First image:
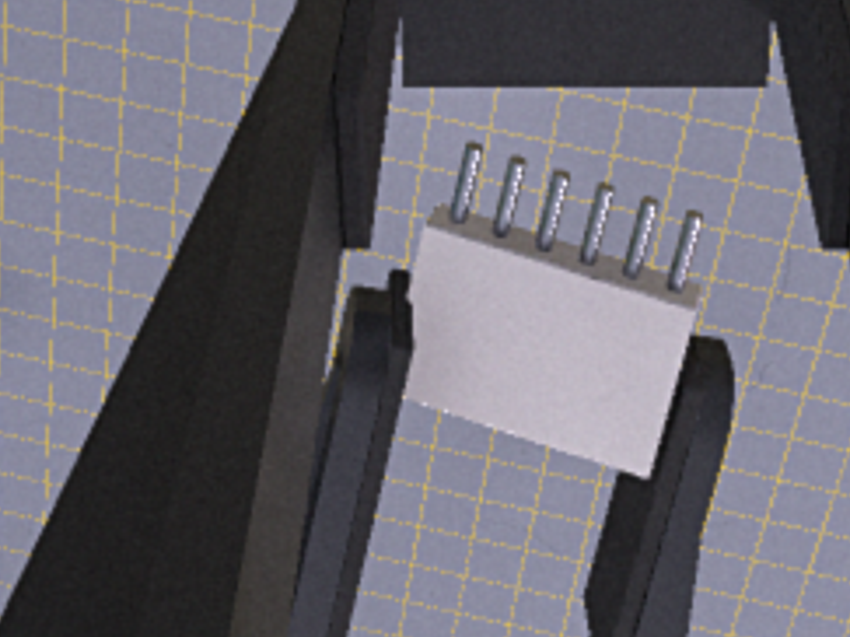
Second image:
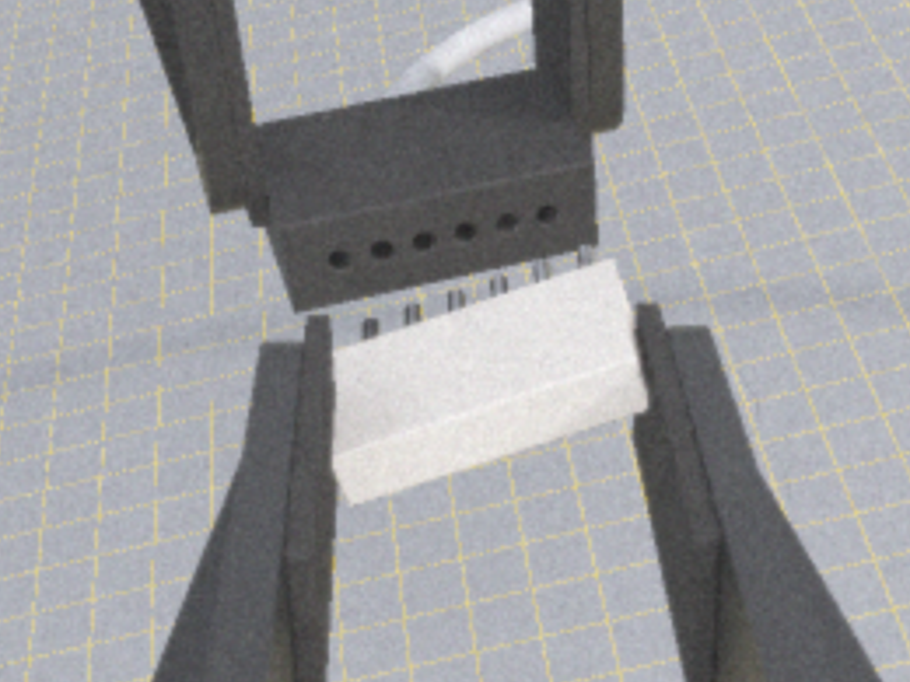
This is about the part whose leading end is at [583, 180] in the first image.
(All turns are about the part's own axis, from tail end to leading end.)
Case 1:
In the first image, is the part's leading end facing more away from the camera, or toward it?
Toward
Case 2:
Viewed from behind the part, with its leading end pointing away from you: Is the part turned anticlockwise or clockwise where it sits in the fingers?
Anticlockwise
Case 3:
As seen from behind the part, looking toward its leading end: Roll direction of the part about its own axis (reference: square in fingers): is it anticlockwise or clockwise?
Anticlockwise
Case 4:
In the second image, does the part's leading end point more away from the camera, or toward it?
Away
